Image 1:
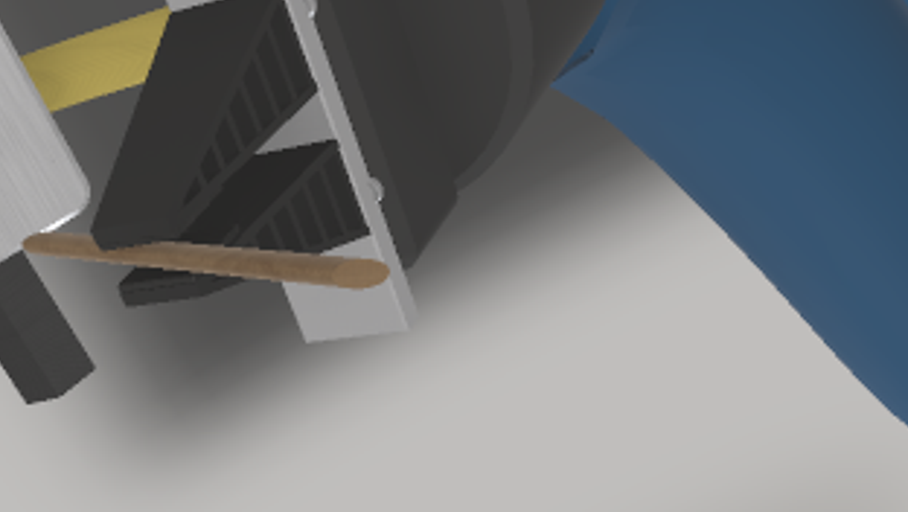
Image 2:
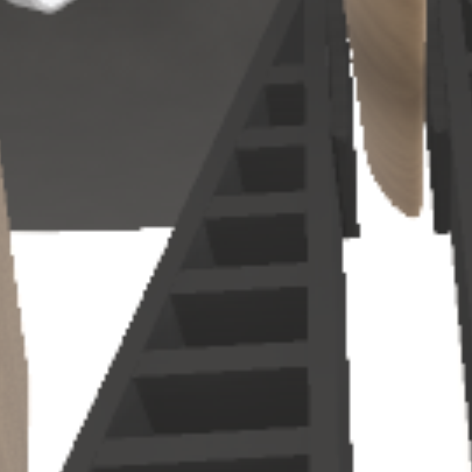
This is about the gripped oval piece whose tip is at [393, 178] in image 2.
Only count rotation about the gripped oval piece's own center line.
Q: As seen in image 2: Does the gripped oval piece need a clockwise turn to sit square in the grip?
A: Yes
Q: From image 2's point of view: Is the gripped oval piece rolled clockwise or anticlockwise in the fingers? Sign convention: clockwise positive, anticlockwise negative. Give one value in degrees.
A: -28.6
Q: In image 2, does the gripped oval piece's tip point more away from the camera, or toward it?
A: Away
